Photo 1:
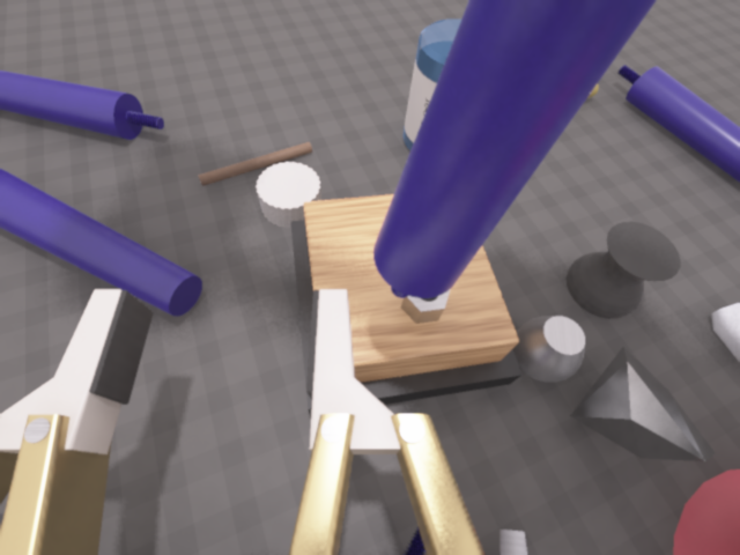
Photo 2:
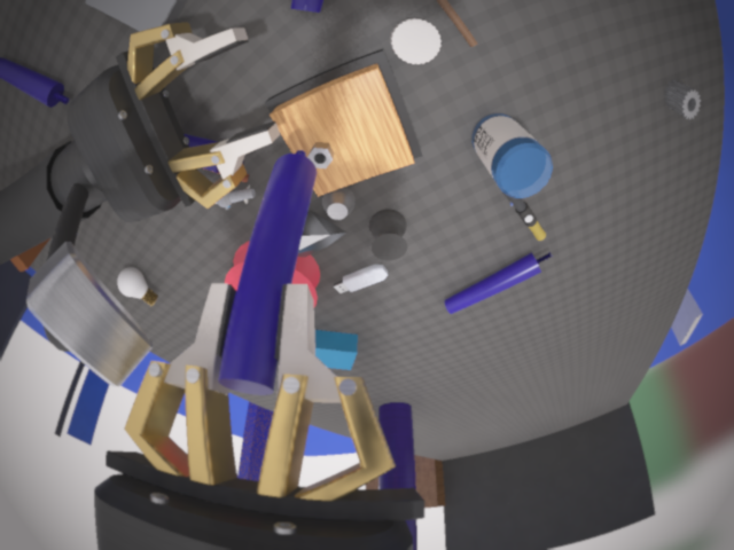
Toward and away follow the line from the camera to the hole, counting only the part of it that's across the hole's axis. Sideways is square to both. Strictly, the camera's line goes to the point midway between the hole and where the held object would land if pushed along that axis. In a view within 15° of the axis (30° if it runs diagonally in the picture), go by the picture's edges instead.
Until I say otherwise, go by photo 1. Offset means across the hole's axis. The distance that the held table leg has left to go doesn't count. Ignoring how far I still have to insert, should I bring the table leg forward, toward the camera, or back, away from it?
I should bring it back.
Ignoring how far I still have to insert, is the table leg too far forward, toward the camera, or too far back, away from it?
It's too far forward.
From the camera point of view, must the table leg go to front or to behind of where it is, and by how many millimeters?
To behind, 9.2 mm
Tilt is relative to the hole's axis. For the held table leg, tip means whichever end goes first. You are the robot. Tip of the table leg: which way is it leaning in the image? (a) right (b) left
b
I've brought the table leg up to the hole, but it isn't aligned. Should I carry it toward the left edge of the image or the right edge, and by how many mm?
The right edge, 7.6 mm
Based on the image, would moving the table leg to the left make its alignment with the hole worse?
Yes
